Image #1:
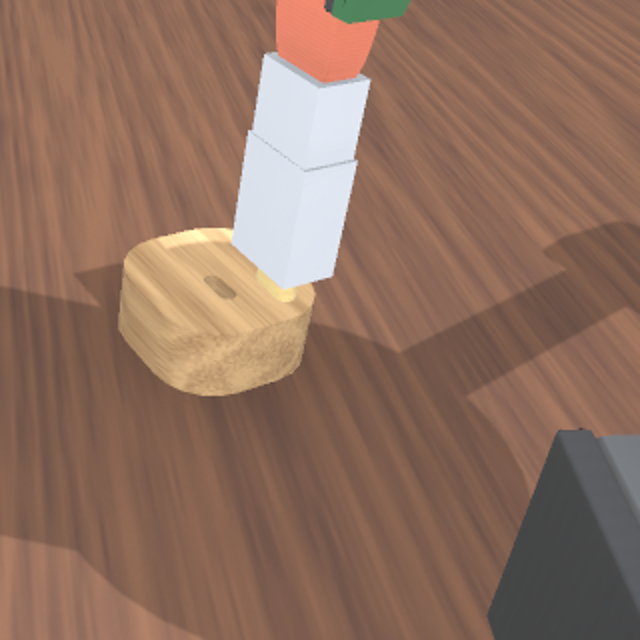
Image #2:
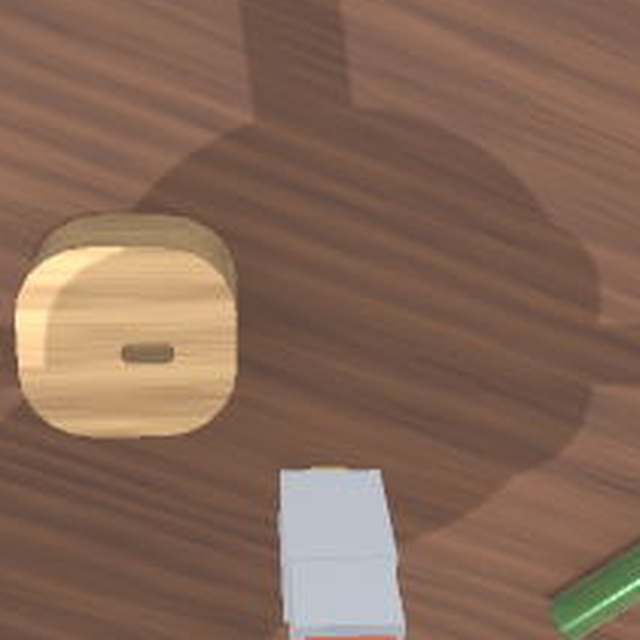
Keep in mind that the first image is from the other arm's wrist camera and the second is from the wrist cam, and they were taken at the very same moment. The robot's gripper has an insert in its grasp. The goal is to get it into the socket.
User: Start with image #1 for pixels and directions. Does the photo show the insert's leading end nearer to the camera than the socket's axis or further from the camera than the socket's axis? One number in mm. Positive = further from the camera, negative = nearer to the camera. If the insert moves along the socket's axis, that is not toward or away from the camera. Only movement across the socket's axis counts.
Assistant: -28
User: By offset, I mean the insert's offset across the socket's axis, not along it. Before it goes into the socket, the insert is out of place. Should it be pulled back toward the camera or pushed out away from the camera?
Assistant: Pushed out
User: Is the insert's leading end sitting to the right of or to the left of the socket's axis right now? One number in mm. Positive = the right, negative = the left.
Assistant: 10
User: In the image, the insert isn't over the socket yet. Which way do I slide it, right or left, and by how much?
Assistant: Left, 10 mm
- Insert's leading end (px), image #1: (275, 288)
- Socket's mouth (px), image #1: (219, 287)
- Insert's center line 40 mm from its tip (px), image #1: (318, 53)
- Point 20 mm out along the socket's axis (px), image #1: (233, 197)
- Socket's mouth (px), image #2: (147, 353)
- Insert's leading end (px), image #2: (326, 477)
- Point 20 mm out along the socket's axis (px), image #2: (136, 416)
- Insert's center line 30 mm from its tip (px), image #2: (343, 611)
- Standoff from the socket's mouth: 20 mm
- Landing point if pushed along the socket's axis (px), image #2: (318, 410)
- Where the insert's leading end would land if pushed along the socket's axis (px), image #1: (257, 385)
